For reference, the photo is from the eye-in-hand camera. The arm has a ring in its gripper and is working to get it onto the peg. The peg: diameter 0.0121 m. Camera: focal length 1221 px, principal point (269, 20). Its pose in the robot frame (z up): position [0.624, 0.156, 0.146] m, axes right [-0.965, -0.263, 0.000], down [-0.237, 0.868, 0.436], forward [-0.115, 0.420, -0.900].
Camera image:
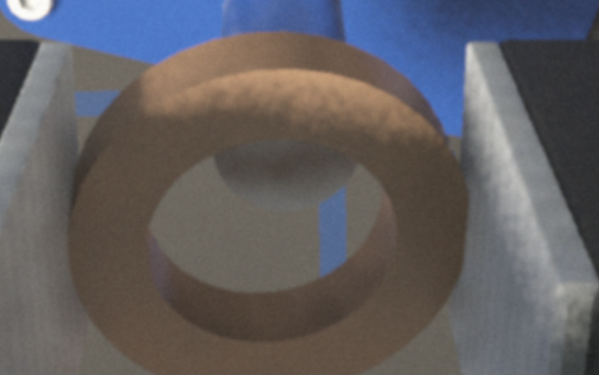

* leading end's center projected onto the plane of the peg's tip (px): (265, 128)
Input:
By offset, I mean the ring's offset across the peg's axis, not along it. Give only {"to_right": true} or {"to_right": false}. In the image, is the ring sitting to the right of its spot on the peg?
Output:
{"to_right": false}
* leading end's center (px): (265, 198)
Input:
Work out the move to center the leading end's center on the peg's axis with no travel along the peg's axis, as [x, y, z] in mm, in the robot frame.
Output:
[-2.2, 1.5, 0.0]
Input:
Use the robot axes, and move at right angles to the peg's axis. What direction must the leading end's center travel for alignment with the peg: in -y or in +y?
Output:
+y
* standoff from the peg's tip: 10 mm
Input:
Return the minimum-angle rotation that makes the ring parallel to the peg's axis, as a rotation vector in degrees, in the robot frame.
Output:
[0, 6, 0]
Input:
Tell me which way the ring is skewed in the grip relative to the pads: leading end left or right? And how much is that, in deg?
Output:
left, 6°
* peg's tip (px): (286, 149)
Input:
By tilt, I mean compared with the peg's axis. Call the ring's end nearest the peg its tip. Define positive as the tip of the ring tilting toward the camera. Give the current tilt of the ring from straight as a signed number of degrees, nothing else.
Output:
2
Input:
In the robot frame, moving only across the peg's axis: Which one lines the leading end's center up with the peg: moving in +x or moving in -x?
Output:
-x
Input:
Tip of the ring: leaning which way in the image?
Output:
Left
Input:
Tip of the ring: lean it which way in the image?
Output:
Right
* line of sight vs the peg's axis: 32°
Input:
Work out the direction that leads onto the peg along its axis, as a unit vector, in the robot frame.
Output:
[0.00, 0.00, -1.00]
